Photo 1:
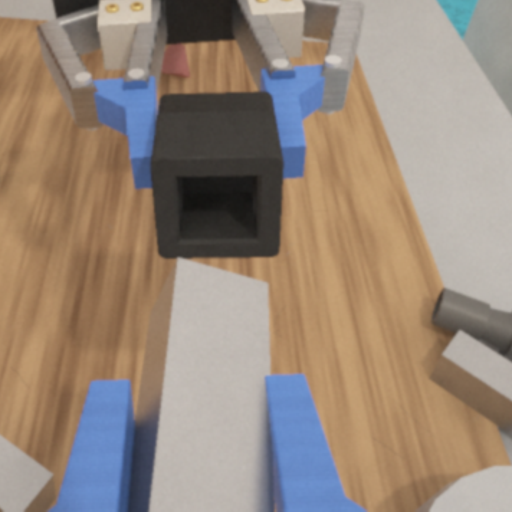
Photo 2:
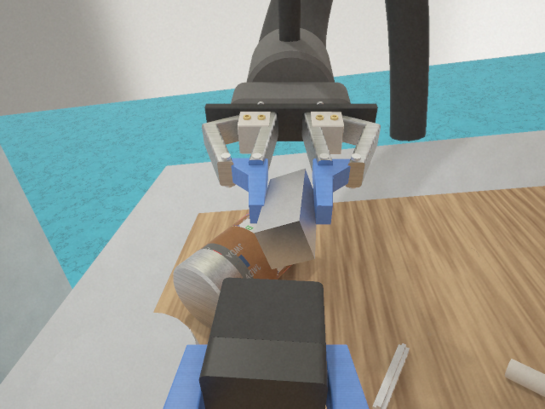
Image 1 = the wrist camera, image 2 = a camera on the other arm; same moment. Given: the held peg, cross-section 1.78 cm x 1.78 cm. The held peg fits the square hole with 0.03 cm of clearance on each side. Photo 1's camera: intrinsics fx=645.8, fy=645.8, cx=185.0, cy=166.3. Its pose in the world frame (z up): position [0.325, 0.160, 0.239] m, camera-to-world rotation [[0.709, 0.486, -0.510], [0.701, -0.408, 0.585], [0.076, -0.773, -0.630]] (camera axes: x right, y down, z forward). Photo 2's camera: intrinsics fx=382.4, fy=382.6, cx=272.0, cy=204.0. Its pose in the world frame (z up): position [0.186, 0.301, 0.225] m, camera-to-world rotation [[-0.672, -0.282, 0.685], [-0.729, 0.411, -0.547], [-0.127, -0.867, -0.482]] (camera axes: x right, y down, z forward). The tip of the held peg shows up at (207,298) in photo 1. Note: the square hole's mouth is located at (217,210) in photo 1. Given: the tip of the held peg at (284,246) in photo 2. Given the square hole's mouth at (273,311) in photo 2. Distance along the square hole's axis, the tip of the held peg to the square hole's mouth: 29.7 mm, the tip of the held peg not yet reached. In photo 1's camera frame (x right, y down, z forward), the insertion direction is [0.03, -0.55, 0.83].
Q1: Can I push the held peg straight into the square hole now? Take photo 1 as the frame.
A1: Not yet. Tilt the held peg's rear end 2.6° right and 6.1° toward the camera, pivoting on its tip. Roll it 21.5° counterclockwise, as seen from its rear end. Move the held peg 2.3 mm right and 1.4 mm away from the camera. Then slide it straight in.
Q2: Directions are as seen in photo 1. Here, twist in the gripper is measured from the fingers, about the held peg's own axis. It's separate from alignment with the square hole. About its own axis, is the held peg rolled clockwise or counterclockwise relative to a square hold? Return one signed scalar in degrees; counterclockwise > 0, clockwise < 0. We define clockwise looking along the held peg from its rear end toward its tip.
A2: -21.0
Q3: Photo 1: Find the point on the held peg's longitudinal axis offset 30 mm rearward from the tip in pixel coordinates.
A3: (197,448)
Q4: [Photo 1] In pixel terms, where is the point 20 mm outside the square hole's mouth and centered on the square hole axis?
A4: (218,269)
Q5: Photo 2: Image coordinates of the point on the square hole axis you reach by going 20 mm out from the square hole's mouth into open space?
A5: (277,266)
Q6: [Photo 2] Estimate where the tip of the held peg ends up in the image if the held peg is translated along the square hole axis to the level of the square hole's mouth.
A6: (280,309)
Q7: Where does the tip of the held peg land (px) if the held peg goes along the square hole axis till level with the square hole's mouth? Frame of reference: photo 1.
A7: (207,206)
